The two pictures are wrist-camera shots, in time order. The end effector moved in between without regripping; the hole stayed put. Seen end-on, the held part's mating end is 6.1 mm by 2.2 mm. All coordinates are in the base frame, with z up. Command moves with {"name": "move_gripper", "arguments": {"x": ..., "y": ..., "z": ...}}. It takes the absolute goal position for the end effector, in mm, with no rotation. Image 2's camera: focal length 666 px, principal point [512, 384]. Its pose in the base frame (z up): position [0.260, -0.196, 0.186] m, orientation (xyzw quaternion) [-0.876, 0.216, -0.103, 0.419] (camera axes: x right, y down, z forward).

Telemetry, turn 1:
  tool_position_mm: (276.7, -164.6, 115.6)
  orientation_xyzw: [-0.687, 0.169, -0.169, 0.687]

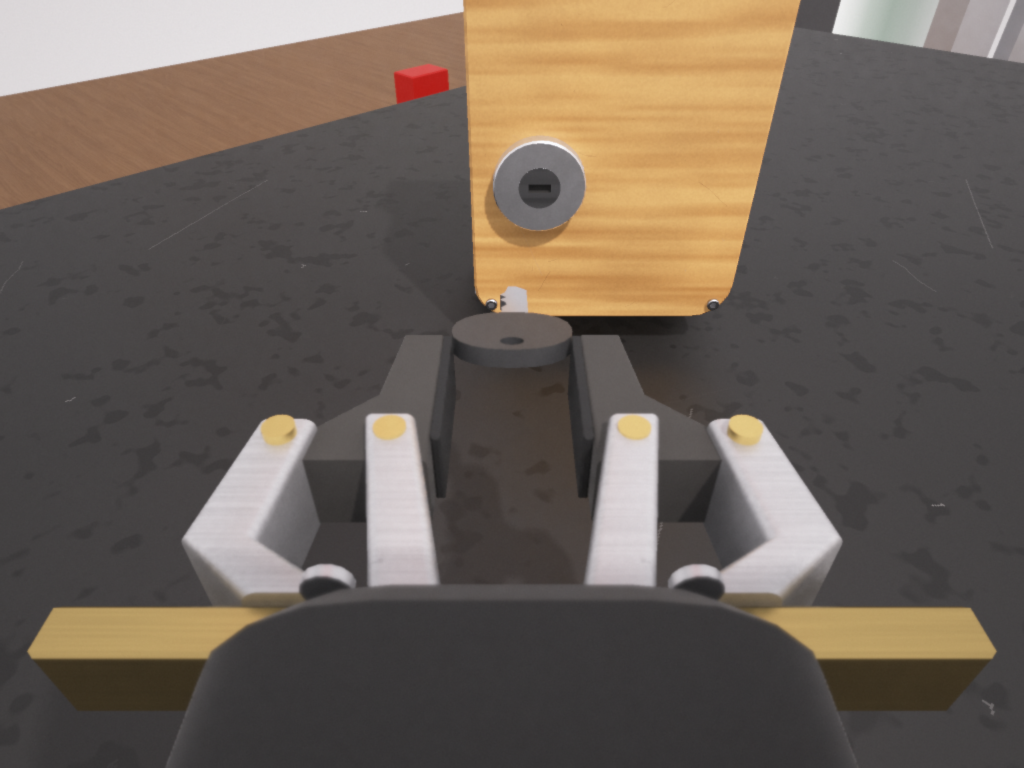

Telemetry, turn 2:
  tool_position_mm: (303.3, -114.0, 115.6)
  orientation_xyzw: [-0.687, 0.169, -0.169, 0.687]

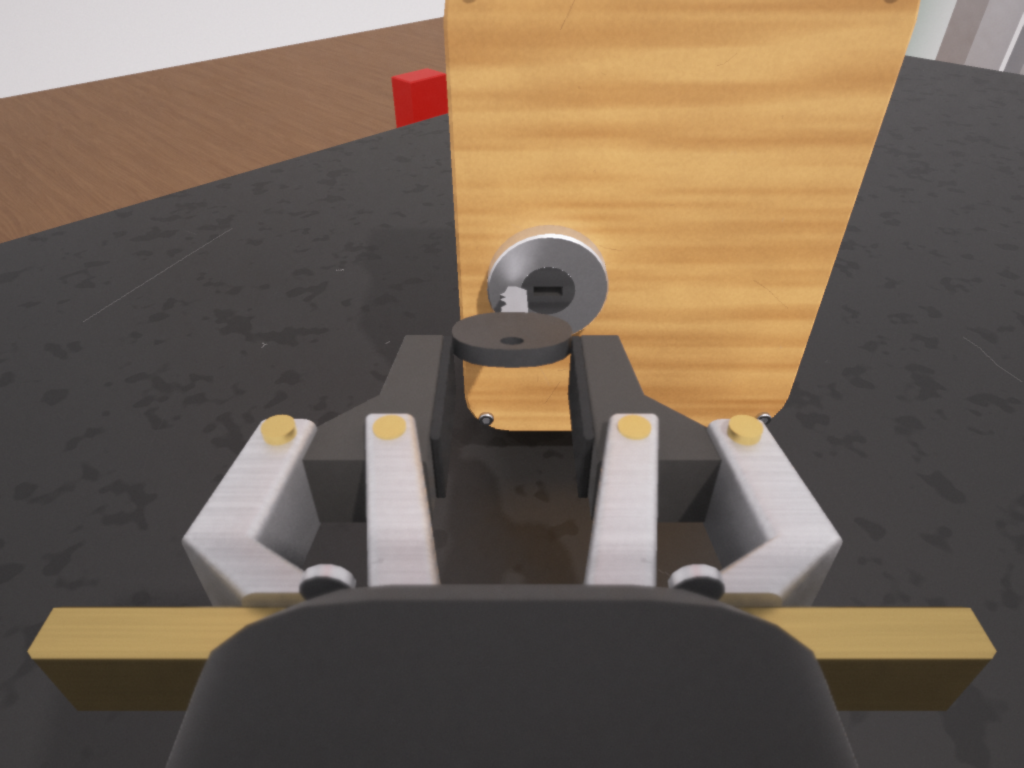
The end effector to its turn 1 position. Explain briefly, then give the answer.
Now at (303.3, -114.0, 115.6)
Move by (-26.6, -50.6, 0.0)
x: 303.3 - 26.6 = 276.7
y: -114.0 - 50.6 = -164.6
z: 115.6 + 0.0 = 115.6
Answer: {"name": "move_gripper", "arguments": {"x": 276.7, "y": -164.6, "z": 115.6}}

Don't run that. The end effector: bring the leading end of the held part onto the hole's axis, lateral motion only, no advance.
{"name": "move_gripper", "arguments": {"x": 310.4, "y": -117.7, "z": 114.7}}

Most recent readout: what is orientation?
[-0.687, 0.169, -0.169, 0.687]

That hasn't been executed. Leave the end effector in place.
{"name": "move_gripper", "arguments": {"x": 303.3, "y": -114.0, "z": 115.6}}
